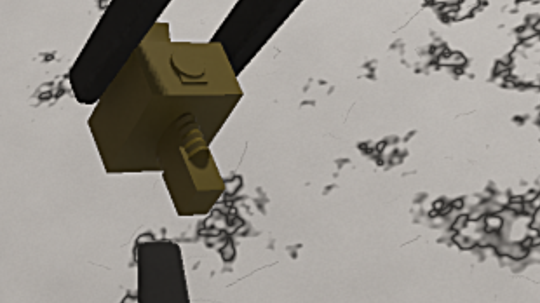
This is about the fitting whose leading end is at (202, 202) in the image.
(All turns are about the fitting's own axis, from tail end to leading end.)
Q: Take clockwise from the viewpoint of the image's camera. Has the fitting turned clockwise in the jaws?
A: no
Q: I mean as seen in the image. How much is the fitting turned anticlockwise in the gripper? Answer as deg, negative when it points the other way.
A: 9
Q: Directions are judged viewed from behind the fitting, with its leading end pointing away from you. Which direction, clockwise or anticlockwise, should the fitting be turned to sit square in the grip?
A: anticlockwise
